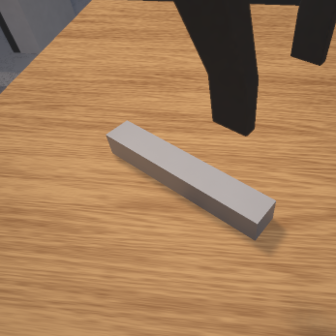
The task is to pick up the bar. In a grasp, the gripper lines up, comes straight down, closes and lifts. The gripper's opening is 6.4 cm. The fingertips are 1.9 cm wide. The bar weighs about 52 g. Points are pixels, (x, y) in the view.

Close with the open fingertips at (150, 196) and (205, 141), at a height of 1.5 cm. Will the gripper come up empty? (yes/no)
no
